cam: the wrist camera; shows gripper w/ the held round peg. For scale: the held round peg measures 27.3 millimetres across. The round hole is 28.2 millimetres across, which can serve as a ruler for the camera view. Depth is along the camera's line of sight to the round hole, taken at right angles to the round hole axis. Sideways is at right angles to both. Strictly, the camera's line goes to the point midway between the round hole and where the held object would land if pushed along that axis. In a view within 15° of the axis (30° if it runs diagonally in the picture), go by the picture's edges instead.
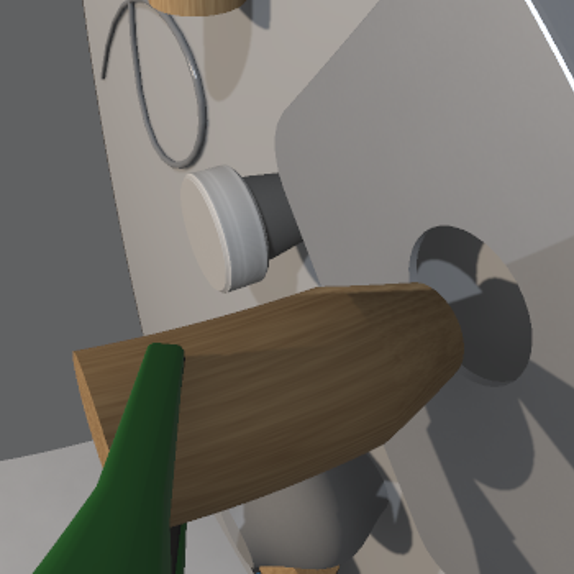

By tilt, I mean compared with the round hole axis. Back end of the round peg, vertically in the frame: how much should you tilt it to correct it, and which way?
2°, down

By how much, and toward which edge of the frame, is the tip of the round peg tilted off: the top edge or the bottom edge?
2° toward the bottom edge

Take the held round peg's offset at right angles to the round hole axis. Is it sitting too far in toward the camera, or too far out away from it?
Too far out away from it

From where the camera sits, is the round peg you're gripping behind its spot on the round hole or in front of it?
Behind

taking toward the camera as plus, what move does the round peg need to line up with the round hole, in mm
+9 mm

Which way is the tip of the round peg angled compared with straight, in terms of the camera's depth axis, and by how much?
Away from the camera, 4°

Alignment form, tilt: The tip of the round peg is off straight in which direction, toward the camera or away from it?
The tip is off straight by 4° away from the camera.
